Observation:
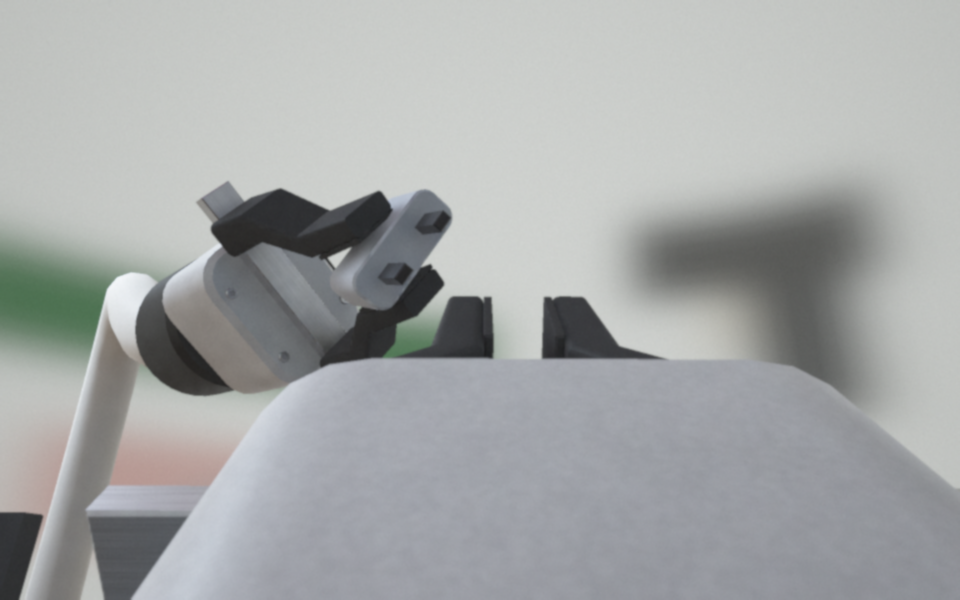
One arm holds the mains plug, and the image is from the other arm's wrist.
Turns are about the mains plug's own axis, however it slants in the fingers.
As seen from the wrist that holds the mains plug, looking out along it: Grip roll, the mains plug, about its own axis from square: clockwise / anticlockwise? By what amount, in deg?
15° clockwise
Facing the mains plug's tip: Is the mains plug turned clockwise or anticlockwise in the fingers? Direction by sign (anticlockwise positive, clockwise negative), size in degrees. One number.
+15
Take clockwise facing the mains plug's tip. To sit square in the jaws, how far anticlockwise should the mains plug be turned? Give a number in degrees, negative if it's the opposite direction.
-15
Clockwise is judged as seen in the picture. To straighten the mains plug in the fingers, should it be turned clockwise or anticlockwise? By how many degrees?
15° clockwise
